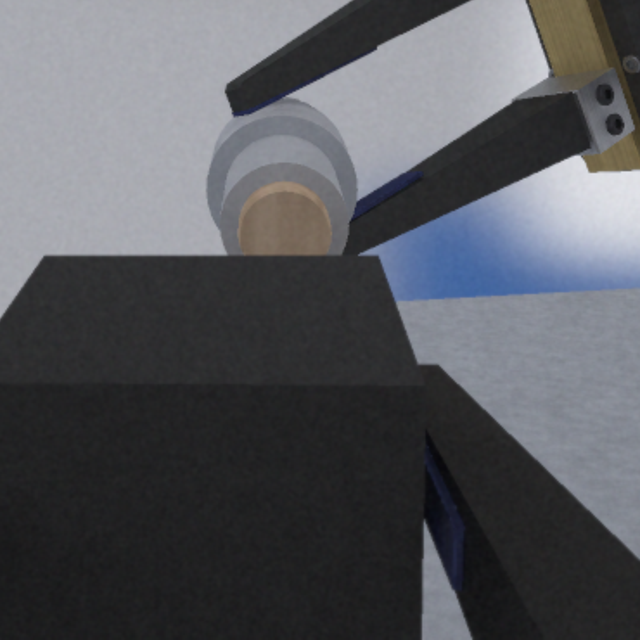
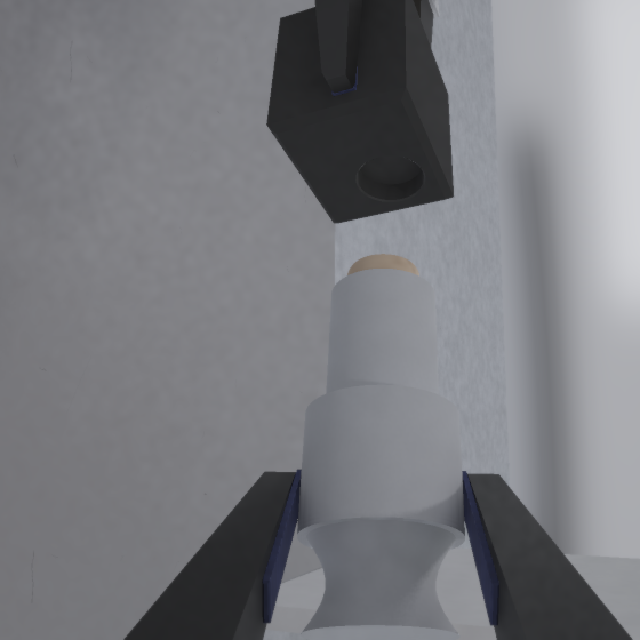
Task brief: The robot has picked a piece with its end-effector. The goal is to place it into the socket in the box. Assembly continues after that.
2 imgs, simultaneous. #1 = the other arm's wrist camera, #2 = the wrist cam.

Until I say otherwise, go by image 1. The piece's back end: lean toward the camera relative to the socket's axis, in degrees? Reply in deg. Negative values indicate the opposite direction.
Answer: 0
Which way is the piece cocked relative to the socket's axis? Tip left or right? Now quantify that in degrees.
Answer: 0°
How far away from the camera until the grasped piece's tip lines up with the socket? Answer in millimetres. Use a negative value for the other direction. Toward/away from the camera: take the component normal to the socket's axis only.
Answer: +6.0
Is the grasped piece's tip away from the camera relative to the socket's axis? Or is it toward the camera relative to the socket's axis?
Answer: Toward
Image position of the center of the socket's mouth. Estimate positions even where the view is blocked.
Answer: (163,351)
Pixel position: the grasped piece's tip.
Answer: (284,235)
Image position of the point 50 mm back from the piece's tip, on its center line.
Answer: (280,171)
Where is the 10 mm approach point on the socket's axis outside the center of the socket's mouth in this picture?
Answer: (169,324)
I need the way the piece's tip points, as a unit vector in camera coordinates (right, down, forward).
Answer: [-0.06, 0.16, -0.98]
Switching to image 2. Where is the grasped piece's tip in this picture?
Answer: (383,273)
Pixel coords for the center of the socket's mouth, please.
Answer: (390,179)
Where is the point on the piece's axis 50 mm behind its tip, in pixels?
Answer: (381,506)
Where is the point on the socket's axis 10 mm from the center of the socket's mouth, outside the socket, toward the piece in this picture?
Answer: (390,209)
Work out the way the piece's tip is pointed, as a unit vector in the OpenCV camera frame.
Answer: [0.01, -0.85, 0.53]
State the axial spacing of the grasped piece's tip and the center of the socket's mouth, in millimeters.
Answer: 41.1 mm
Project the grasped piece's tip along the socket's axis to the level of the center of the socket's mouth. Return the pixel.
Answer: (384,133)
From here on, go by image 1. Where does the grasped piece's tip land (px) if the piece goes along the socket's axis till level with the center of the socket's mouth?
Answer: (290,320)
